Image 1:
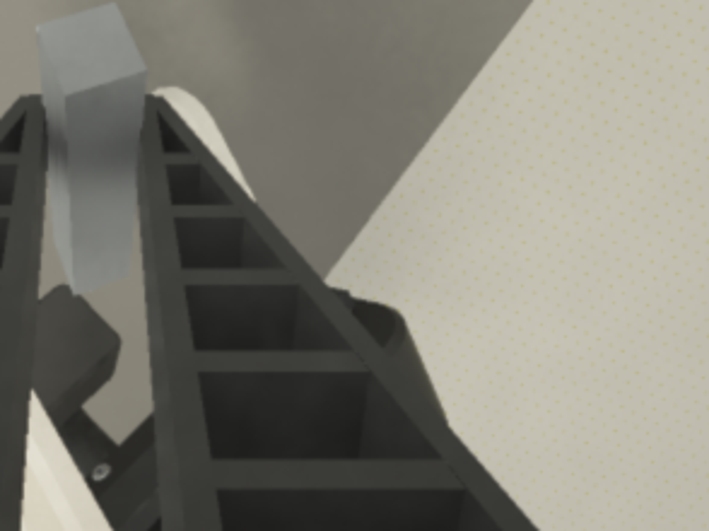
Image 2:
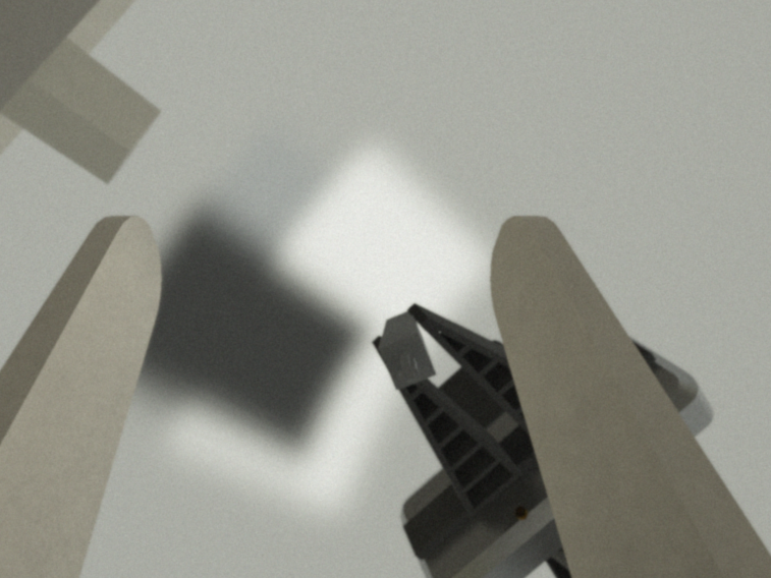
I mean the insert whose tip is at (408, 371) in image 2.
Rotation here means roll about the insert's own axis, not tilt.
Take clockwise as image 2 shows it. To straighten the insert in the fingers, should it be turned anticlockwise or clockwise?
anticlockwise
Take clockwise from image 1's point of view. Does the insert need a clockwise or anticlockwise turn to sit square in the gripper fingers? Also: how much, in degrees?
20° clockwise
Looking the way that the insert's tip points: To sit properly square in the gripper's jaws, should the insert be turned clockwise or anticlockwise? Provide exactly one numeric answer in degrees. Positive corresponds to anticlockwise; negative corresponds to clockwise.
-20
